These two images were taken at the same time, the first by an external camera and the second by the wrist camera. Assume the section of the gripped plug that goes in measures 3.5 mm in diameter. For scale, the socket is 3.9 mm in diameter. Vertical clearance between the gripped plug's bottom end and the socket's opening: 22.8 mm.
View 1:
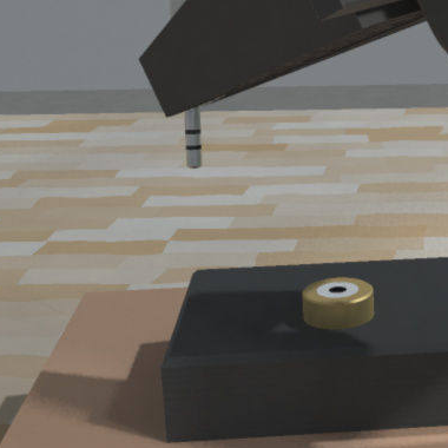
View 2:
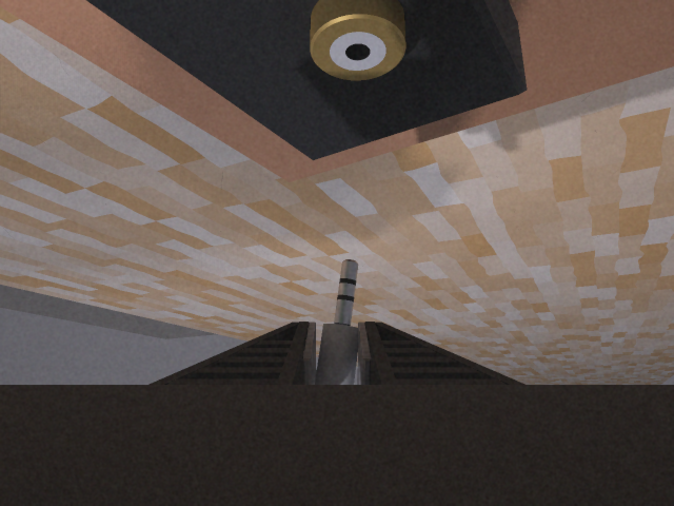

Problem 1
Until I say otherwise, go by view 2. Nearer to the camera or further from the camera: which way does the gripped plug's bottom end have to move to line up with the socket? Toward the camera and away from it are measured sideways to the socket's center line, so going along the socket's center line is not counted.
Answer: nearer
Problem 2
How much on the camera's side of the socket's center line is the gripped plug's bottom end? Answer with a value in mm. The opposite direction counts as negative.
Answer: -37.1
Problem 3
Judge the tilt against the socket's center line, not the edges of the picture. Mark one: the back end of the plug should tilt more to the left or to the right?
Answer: right
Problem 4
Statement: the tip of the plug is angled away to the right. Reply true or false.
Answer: true
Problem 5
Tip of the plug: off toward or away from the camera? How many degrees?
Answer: Toward, 4°
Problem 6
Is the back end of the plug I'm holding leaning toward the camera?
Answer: No.
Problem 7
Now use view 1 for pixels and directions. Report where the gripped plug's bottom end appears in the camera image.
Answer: (194, 167)
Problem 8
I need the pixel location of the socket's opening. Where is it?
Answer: (337, 289)
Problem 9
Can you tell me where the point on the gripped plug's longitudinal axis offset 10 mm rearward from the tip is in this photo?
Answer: (192, 123)
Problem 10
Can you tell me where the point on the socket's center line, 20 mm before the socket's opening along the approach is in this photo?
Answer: (333, 200)
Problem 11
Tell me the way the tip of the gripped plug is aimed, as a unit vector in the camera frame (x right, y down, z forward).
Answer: [0.03, 1.00, 0.07]
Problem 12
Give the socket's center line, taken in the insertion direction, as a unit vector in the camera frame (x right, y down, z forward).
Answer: [0.02, 0.97, 0.23]
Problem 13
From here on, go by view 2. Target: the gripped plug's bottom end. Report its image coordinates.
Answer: (350, 260)
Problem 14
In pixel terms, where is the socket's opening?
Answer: (357, 52)
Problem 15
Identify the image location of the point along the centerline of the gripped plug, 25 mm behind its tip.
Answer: (334, 381)
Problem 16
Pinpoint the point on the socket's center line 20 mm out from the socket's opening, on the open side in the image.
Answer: (359, 165)
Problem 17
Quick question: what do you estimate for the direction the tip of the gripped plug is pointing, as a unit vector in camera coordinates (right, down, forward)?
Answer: [0.13, -0.96, 0.24]
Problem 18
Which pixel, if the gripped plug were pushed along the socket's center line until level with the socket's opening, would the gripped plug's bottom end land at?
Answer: (349, 164)
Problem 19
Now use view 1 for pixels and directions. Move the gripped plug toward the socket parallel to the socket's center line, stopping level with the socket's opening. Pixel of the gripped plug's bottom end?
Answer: (201, 264)
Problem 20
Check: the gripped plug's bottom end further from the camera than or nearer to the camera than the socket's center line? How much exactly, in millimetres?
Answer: further, 22.8 mm
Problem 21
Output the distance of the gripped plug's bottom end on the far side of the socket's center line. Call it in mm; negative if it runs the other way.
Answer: 22.8
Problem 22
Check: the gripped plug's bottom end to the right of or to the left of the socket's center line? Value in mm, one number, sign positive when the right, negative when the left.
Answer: -29.3
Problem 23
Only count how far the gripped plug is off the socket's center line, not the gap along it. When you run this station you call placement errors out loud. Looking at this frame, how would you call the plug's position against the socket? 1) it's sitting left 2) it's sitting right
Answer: 1
